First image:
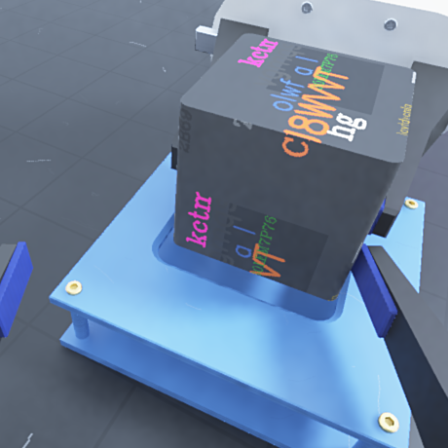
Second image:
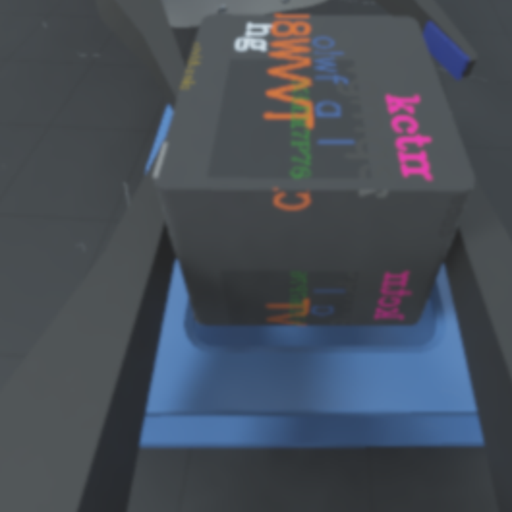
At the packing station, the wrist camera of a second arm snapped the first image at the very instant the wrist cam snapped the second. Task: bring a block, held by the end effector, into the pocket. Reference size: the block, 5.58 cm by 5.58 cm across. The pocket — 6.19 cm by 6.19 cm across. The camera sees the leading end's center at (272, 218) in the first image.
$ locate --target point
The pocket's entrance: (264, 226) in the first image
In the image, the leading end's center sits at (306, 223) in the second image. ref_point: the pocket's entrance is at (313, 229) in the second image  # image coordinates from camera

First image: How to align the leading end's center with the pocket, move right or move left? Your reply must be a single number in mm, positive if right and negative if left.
-2.0
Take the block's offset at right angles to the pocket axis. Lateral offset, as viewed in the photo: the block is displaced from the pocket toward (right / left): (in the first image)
Right
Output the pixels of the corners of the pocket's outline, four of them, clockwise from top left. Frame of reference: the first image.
(216, 158), (361, 203), (333, 324), (151, 254)
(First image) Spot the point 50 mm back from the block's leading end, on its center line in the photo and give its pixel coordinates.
(305, 91)
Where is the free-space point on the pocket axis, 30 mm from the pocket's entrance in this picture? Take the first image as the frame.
(281, 160)
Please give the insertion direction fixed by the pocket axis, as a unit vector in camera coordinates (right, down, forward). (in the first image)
[-0.06, 0.72, 0.69]
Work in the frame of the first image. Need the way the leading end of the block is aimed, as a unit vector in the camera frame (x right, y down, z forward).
[-0.06, 0.73, 0.68]
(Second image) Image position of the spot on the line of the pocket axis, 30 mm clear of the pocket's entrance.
(316, 161)
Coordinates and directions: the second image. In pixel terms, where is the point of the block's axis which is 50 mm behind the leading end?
(311, 90)
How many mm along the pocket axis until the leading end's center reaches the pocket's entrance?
4.5 mm
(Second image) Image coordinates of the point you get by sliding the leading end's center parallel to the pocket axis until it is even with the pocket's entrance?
(306, 232)
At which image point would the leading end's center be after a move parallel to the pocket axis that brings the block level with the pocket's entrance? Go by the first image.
(270, 227)
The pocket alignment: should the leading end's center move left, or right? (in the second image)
right
